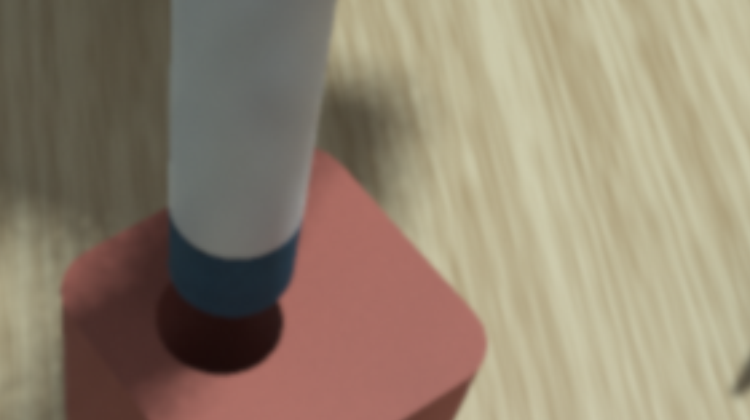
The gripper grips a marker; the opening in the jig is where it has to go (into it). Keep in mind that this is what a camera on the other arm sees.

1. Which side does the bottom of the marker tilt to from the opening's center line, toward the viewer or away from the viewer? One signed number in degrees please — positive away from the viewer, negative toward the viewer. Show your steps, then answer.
Bottom at (230, 266)
30 mm back along its center line: (244, 114)
If it were straight, that would be at (254, 110)
The difference has a component of 5.2 px toward the viewer
At about 7.64 px/mm, that's 5.2 / 7.64 = 0.7 mm
Its tail end leans asin(0.7 / 30) = 1° that way, so its bottom points away from the viewer
Answer: 1
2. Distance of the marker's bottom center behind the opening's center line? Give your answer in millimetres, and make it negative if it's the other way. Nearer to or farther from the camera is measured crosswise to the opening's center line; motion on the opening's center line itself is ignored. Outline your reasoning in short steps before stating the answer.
Bottom at (230, 266), opening at (219, 318)
Gap along the axis ≈ 6.1 mm
Pushed straight in, it lands at (226, 292)
Its miss has a component of 27.2 px away from the viewer
Scale that way ≈ 6.86 px/mm
Offset = 27.2 / 6.86 = 4.0 mm
Answer: 4.0
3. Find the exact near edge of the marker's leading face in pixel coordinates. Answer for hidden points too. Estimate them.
(223, 313)
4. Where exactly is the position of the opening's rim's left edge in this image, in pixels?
(155, 309)
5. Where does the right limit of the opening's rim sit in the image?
(283, 328)
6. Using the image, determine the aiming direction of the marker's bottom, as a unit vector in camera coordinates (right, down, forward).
[0.03, 0.46, 0.89]
